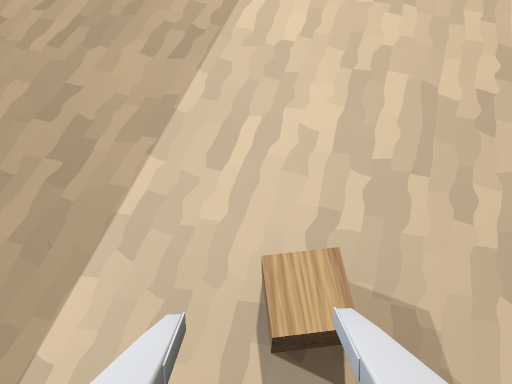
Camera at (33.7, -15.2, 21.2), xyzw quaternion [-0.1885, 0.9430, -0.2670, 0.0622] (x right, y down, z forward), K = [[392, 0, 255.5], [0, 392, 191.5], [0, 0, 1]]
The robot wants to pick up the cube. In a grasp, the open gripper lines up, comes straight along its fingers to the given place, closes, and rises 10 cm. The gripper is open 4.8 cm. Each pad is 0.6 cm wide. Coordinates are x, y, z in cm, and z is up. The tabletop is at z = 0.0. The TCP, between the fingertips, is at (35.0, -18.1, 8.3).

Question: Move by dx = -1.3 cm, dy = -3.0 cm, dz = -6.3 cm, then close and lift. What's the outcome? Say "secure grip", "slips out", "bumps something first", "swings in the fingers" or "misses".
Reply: secure grip

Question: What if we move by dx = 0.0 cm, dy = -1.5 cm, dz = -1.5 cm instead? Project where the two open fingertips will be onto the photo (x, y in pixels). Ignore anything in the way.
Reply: (211, 293) and (339, 288)

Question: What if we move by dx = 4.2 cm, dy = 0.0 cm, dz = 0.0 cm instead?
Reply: (78, 273) and (216, 268)

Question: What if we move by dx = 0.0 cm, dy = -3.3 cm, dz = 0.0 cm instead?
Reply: (229, 235) and (361, 230)

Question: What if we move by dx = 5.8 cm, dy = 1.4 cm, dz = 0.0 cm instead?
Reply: (13, 293) and (155, 288)

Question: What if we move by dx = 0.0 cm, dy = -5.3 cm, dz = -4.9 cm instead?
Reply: (252, 245) and (349, 242)

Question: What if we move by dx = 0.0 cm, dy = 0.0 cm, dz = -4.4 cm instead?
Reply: (203, 347) and (317, 343)
